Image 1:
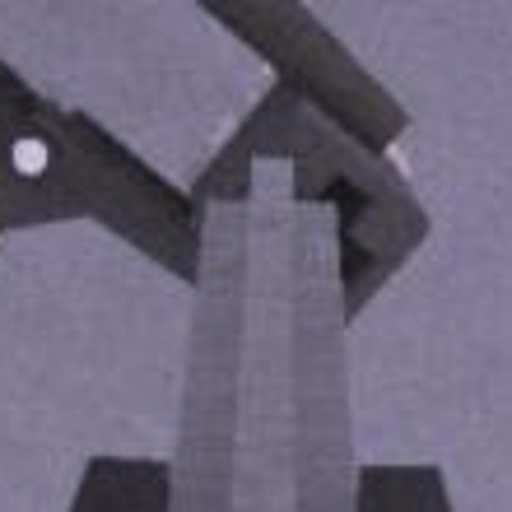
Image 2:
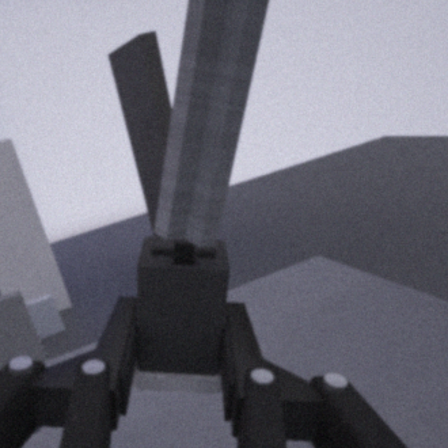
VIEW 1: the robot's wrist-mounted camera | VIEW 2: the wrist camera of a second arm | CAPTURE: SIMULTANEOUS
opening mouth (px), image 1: (313, 238)
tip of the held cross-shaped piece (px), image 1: (270, 219)
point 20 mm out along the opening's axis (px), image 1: (329, 287)
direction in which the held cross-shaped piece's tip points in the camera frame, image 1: [0.03, -0.55, 0.84]
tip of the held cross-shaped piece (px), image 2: (186, 233)
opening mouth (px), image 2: (184, 252)
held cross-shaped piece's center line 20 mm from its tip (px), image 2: (203, 143)
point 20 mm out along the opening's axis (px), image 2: (188, 171)
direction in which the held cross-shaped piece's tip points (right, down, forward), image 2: [-0.16, 0.87, 0.47]
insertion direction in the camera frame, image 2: [-0.04, 0.88, 0.47]
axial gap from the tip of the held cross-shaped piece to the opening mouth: 7.3 mm
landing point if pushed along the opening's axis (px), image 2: (185, 263)
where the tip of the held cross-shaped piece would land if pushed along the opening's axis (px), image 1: (267, 204)
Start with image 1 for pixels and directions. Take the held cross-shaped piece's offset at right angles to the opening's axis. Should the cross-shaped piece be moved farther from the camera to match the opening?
Yes
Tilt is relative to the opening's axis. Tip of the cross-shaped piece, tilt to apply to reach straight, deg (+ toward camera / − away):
-4°
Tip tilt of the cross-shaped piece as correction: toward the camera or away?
As correction, the tip should be tilted 4° away from the camera.
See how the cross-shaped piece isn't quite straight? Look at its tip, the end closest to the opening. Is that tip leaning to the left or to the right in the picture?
Right
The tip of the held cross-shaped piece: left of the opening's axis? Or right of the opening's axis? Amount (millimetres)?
4.4 mm left
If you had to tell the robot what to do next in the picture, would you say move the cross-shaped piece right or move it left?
I'd say move it right.
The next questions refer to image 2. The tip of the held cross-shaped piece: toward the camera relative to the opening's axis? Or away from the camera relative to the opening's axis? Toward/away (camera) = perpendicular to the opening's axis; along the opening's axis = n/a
toward
